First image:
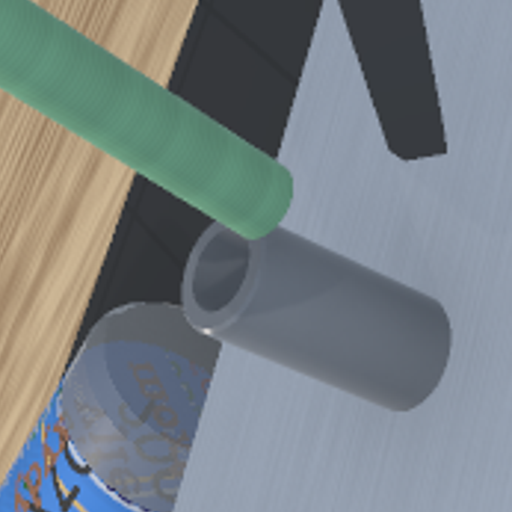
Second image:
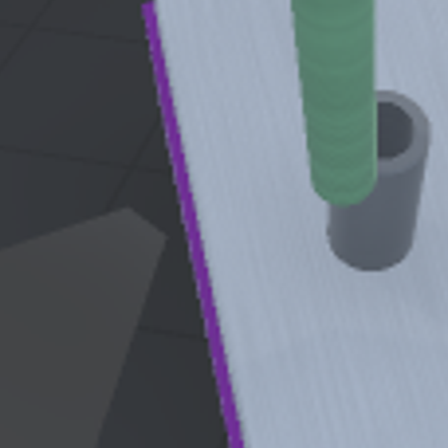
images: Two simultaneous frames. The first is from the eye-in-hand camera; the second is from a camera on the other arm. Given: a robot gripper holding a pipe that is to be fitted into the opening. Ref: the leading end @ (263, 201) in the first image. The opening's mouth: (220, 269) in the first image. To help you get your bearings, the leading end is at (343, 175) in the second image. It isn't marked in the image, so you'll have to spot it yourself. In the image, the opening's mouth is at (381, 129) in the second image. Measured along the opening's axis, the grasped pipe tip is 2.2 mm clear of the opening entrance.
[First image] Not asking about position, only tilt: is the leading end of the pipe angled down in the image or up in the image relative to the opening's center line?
Down
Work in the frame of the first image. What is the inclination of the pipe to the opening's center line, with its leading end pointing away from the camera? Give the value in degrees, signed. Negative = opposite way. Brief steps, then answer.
If it were straight, the pipe would be seen about 53° from end-on
It's seen about 50° from end-on
Its back end leans 53 - 50 = 3° closer to the camera, so its leading end points farther from the camera
Answer: 3
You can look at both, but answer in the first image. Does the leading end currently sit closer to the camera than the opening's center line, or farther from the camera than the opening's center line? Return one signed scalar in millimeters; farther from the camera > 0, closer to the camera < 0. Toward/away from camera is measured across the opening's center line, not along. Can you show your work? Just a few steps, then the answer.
The first image: leading end at (263, 201), opening at (220, 269)
The second image: leading end at (343, 175), opening at (381, 129)
Let g be the gap along the axis, d the offset away from the first image's camera, and s the offset downward in the first image
s ≈ -7.8 mm
In the first image it looks -1.4 mm out along the axis: 0.8 g + 0.6 d + 0.01 s = -1.4
In the second image it looks -4.0 mm across the axis (right is positive): 0.99 d - 0.13 s = -4.0
Solving: g = 2.1 mm, d = -5.1 mm
Answer: -5.1
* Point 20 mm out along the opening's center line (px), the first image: (69, 203)
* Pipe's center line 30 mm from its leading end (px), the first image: (52, 67)
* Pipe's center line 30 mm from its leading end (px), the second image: (336, 53)
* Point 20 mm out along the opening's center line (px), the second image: (390, 37)
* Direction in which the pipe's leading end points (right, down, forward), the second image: [-0.06, 0.40, 0.91]
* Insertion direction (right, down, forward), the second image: [-0.11, 0.48, 0.87]
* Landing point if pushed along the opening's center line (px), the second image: (343, 184)
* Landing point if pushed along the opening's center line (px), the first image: (279, 208)
